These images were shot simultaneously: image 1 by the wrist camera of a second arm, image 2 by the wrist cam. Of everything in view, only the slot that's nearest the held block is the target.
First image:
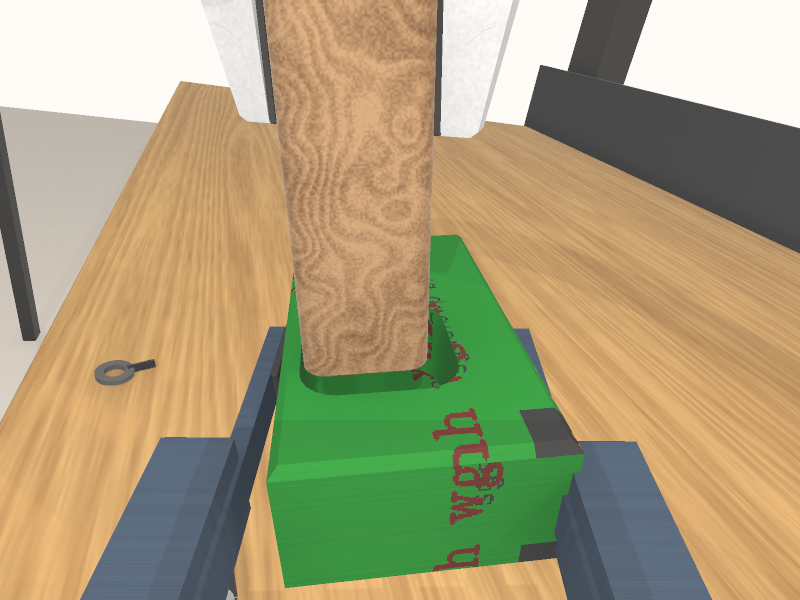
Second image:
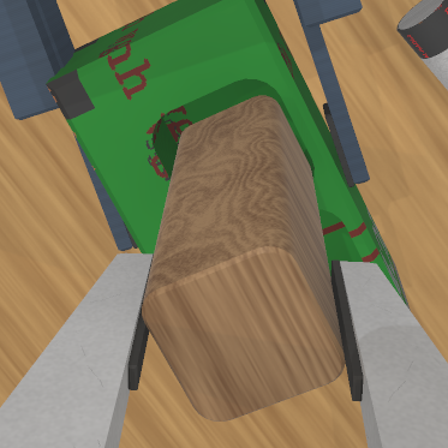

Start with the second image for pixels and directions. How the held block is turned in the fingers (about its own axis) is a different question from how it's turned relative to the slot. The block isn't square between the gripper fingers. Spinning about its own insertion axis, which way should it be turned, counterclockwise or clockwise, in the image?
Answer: clockwise
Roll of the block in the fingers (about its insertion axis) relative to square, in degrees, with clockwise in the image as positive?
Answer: -27°
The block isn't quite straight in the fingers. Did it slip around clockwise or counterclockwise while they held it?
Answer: It slipped around counterclockwise, 27 degrees.
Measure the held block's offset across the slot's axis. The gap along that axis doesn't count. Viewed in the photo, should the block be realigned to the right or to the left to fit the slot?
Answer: Left
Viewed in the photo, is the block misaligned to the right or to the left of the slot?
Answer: Right
